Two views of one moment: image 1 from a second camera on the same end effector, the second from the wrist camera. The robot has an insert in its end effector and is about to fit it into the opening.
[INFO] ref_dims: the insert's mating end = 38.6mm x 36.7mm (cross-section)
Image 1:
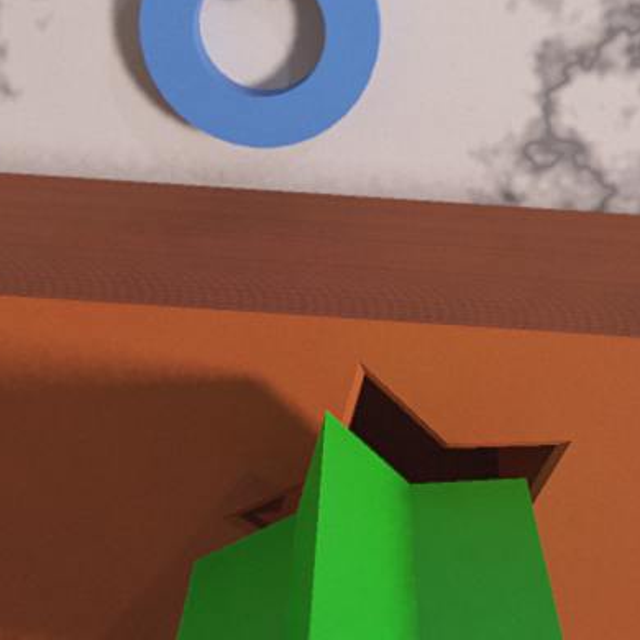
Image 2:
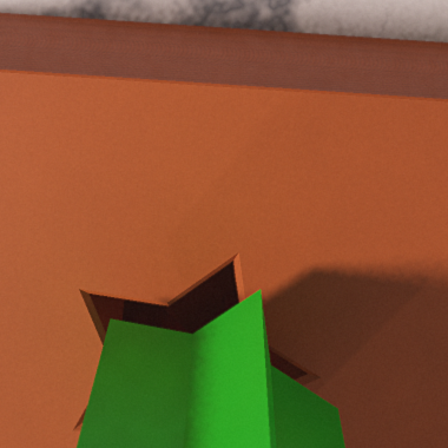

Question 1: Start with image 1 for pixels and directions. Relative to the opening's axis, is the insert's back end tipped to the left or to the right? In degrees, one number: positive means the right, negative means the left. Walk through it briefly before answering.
Tip at (374, 561)
10 mm back along its center line: (374, 610)
If it were straight, that would be at (368, 610)
The difference has a component of 5.5 px to the right
At about 9.27 px/mm, that's 5.5 / 9.27 = 0.6 mm
Its back end leans asin(0.6 / 10) = 3° that way, so its tip points to the left
So: +3

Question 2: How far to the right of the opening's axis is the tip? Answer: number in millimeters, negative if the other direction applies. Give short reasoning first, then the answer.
Tip at (374, 561), opening at (408, 531)
Gap along the axis ≈ 7.1 mm
Pushed straight in, it lands at (377, 530)
Its miss has a component of 31.4 px to the left
Scale that way ≈ 8.34 px/mm
Offset = 31.4 / 8.34 = 3.8 mm
So: -3.8

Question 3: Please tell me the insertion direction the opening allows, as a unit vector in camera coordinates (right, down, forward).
[0.02, -0.30, 0.95]

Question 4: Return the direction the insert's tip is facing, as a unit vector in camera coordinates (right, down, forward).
[-0.04, -0.30, 0.95]

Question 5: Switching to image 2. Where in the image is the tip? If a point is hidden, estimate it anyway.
(209, 392)

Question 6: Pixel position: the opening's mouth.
(185, 368)

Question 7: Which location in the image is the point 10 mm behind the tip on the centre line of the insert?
(207, 427)

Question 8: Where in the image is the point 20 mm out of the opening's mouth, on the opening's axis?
(187, 437)

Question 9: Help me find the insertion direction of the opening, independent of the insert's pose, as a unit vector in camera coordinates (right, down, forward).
[0.02, -0.30, 0.95]

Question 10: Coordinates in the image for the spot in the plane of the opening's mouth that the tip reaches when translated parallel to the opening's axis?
(208, 369)

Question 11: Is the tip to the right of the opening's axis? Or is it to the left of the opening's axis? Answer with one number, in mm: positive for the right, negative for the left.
+3.8

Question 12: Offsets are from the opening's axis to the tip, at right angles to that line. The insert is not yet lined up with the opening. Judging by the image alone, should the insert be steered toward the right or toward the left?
Toward the left

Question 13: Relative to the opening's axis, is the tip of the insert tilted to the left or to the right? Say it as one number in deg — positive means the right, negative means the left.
+3

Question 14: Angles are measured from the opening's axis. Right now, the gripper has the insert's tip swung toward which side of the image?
Right
